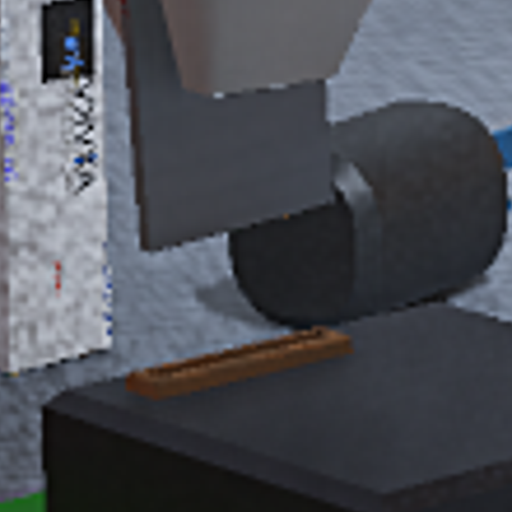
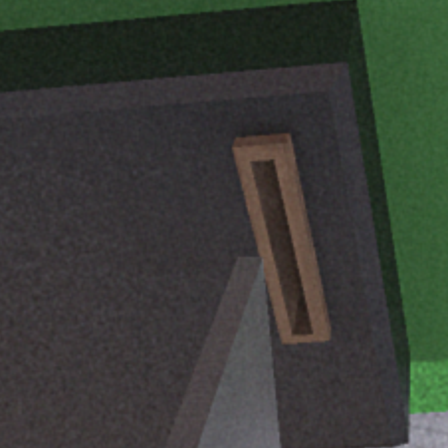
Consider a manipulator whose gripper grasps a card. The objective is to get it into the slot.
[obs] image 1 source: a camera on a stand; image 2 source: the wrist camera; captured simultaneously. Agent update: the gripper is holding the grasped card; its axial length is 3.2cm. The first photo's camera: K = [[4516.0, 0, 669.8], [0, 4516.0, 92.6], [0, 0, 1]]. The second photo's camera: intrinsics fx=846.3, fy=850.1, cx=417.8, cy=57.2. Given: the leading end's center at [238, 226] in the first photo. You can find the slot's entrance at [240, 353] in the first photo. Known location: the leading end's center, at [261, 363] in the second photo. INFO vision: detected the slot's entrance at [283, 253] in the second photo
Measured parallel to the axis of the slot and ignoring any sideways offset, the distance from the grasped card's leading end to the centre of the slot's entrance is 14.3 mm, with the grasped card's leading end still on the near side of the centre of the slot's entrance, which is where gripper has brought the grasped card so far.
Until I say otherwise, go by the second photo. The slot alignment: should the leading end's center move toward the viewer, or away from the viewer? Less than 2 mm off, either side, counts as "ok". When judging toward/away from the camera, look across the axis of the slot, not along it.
ok

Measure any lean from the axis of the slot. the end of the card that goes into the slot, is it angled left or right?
right

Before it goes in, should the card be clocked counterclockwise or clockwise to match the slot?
counterclockwise

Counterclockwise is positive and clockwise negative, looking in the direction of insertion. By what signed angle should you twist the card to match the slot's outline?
+5.6°

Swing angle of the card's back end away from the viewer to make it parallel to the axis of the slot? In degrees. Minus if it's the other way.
4.3

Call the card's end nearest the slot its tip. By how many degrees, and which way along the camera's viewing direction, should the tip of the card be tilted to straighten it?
4.3° toward the camera

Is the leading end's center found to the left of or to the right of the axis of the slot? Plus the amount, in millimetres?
0.0 mm

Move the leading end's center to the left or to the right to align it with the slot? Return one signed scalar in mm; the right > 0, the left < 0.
0.0

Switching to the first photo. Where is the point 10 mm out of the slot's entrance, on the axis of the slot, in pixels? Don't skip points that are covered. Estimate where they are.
[238, 264]

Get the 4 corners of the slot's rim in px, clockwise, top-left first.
[145, 372], [318, 330], [332, 335], [159, 376]

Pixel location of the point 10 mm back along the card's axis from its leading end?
[232, 139]

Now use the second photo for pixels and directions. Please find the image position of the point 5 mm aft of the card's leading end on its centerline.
[249, 406]

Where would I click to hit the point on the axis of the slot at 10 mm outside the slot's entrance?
[269, 326]

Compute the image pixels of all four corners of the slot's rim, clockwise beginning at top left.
[249, 161], [274, 159], [313, 334], [292, 336]

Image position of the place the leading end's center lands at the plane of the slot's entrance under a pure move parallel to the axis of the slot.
[283, 254]

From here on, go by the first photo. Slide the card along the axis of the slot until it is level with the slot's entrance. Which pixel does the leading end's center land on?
[240, 353]
